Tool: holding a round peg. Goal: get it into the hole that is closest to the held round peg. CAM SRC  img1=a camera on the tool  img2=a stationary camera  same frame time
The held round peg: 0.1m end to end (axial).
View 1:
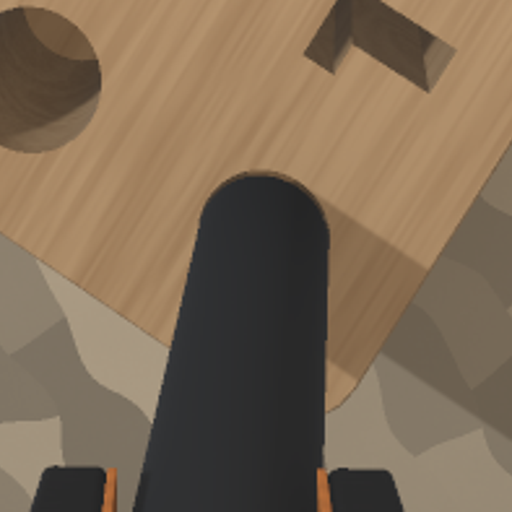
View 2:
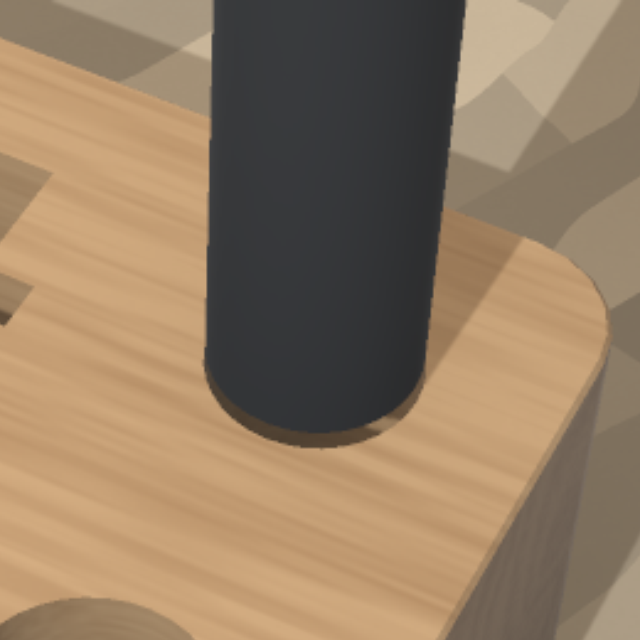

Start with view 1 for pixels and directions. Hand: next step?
It's lined up and straight, so push it straight in.
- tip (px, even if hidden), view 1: (263, 236)
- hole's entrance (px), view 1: (263, 236)
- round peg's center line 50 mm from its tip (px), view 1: (239, 425)
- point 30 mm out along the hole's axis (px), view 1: (250, 337)
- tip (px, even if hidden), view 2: (314, 360)
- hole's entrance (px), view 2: (315, 362)
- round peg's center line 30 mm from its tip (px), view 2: (331, 111)
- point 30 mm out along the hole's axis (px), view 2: (332, 112)
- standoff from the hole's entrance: 0.2 mm
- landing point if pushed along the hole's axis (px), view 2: (314, 362)
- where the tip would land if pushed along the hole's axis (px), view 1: (263, 236)
